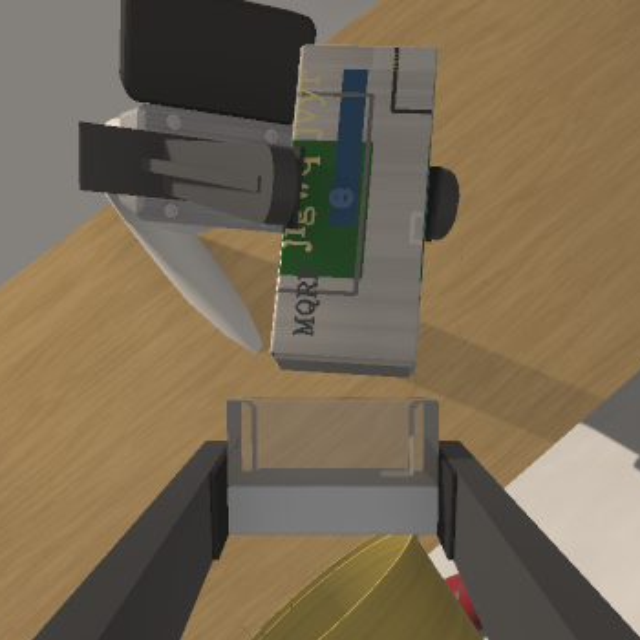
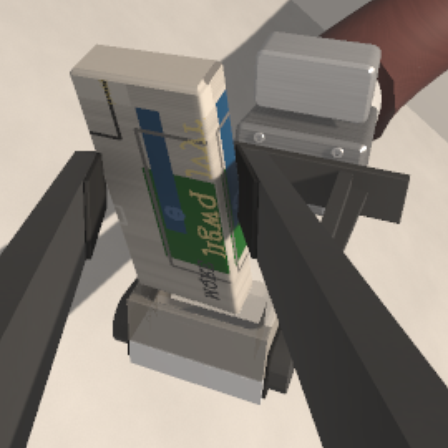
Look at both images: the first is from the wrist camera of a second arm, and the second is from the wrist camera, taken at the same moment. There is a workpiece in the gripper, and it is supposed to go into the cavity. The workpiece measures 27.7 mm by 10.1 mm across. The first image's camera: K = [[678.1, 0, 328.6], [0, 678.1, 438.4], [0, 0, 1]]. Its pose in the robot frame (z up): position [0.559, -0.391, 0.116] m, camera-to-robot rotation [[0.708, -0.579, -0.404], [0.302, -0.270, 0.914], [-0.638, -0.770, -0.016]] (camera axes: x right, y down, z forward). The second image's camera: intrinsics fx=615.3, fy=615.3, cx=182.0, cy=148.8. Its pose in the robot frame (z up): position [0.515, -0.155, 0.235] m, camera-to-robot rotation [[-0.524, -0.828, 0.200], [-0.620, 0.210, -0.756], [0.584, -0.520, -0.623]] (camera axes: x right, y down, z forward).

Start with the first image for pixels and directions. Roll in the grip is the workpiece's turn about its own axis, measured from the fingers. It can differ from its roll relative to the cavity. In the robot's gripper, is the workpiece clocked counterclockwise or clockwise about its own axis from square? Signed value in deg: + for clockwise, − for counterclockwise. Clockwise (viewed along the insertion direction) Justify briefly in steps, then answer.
Across its leading end, its midline runs from (277, 364) to (410, 372)
Square in the fingers, that would run from (280, 356) to (401, 379)
So it's rolled about 27° clockwise
=> 27

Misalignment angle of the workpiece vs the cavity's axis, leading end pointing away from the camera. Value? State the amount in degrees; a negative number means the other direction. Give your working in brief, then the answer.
If it were straight, the workpiece would be seen about 91° from end-on
It's seen about 105° from end-on
Its tail end leans 105 - 91 = 14° away from the camera, so its leading end points towards the camera
=> -14

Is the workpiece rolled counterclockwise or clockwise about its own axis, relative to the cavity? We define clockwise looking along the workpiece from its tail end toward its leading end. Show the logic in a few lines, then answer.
Across its leading end, its midline runs from (277, 364) to (410, 372)
Matched to the cavity, that would run from (276, 362) to (409, 374)
So it's rolled about 6° clockwise
=> Clockwise

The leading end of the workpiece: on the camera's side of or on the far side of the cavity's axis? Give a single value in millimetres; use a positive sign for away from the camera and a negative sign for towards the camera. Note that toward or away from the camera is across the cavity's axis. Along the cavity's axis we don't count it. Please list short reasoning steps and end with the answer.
The first image: leading end at (343, 368), cavity at (332, 398)
The second image: leading end at (195, 284), cavity at (207, 293)
Let g be the gap along the axis, d the offset away from the first image's camera, and s the offset to the right in the first image
s ≈ 2.0 mm
In the first image it looks 5.7 mm out along the axis: 1.0 g + 0.02 d = 5.7
In the second image it looks 1.9 mm out along the axis: 0.73 g - 0.65 d + 0.22 s = 1.9
Solving: g = 5.6 mm, d = 4.1 mm
=> 4.1
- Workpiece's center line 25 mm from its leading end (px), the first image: (353, 246)
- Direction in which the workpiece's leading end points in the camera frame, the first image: [-0.09, 0.98, -0.15]
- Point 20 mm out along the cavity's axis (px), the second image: (210, 231)
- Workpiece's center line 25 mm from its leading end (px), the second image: (179, 217)
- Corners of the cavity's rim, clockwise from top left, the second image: (164, 264), (268, 293), (256, 325), (145, 293)
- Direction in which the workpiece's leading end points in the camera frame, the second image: [0.16, 0.74, 0.65]
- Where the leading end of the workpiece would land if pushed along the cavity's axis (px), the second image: (194, 301)
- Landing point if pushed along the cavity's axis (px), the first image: (343, 397)

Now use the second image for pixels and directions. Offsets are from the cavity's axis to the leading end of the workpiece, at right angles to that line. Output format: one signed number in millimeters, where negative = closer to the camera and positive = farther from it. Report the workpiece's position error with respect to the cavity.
-3.1

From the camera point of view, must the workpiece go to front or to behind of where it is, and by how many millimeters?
To behind, 3.1 mm
